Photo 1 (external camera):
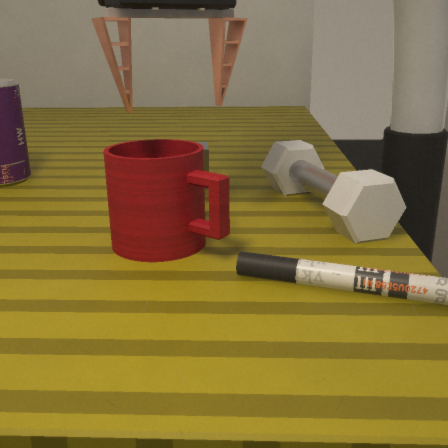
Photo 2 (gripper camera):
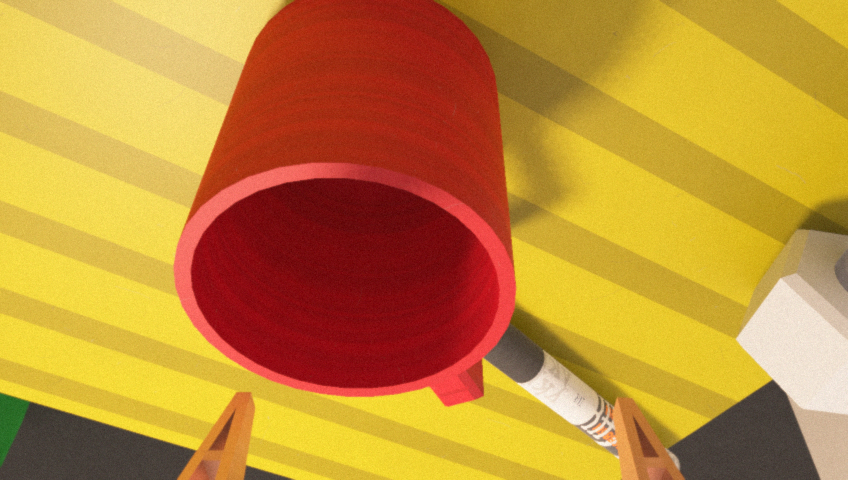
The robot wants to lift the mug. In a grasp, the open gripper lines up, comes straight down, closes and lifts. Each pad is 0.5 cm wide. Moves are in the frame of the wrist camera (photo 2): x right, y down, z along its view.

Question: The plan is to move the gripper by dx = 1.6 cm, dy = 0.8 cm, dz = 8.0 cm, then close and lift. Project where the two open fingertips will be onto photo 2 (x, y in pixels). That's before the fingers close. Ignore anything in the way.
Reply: (370, 371) and (601, 374)

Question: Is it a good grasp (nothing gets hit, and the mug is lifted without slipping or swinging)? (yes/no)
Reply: no

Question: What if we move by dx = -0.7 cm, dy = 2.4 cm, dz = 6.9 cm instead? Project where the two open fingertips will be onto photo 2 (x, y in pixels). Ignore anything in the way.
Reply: (285, 431) and (528, 435)

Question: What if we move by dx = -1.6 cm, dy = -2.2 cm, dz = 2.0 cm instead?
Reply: (198, 276) and (515, 280)

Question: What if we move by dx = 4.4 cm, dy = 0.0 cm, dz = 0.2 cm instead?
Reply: (488, 397) and (846, 403)

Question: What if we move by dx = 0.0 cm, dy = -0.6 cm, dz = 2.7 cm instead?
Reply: (280, 347) and (584, 351)
